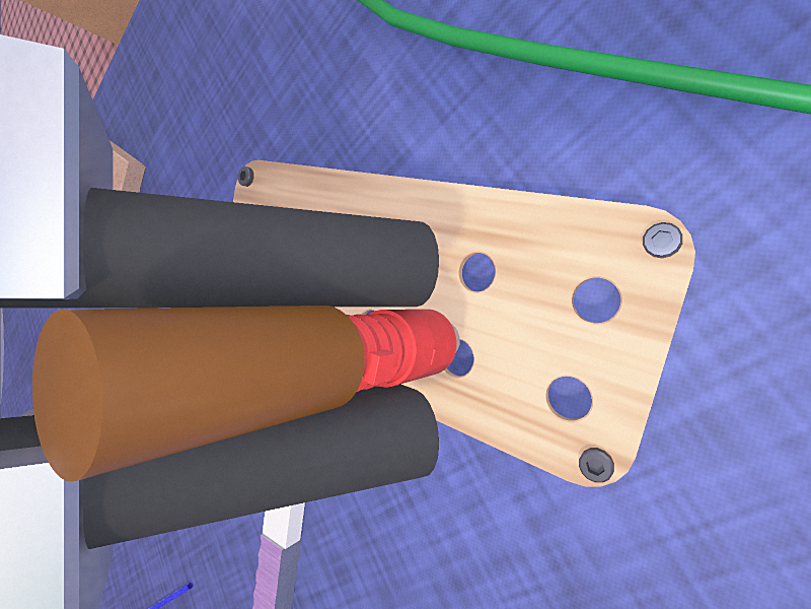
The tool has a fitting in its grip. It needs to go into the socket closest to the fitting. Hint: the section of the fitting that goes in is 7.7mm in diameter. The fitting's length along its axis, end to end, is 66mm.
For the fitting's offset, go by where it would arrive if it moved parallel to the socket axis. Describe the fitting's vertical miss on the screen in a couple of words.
Too far up

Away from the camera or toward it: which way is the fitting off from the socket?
toward

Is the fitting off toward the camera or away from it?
toward

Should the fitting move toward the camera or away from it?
away
